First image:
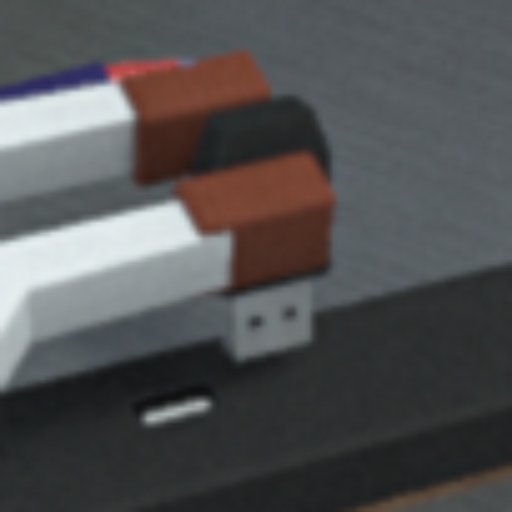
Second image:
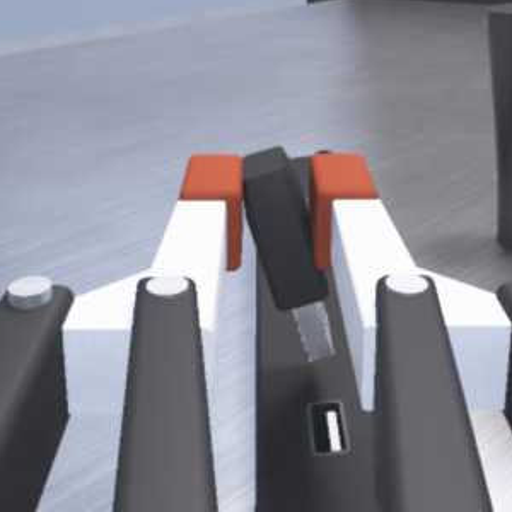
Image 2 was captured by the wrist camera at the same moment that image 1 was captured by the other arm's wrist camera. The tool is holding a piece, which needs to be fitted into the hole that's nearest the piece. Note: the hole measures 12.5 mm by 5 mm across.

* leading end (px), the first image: (268, 343)
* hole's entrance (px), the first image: (174, 403)
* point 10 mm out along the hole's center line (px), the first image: (174, 352)
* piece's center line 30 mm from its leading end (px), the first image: (262, 155)
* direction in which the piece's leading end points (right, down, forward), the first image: [0.07, 0.82, 0.57]
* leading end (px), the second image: (319, 341)
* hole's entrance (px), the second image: (327, 426)
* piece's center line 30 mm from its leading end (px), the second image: (272, 194)
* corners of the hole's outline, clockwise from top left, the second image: (310, 405), (338, 402), (346, 450), (315, 454)
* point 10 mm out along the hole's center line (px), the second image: (321, 374)
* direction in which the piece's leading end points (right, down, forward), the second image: [0.29, 0.93, 0.24]
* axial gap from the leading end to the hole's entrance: 7.5 mm
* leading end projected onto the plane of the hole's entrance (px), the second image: (323, 377)
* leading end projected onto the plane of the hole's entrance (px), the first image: (266, 381)
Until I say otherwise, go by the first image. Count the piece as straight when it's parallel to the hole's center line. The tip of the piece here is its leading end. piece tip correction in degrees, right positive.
-4
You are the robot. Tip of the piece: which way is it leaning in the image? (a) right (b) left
a
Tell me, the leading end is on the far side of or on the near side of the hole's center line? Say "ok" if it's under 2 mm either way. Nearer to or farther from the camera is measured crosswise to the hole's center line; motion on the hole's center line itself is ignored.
far side
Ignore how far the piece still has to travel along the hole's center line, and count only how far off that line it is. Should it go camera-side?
Yes.
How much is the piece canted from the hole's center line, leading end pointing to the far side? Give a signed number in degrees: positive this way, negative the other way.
-9
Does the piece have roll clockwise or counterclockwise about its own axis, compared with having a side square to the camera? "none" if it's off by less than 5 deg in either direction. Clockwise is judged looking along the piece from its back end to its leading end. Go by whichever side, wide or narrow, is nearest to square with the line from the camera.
counterclockwise
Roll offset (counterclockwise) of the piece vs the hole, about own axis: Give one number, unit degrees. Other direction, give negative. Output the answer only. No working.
0
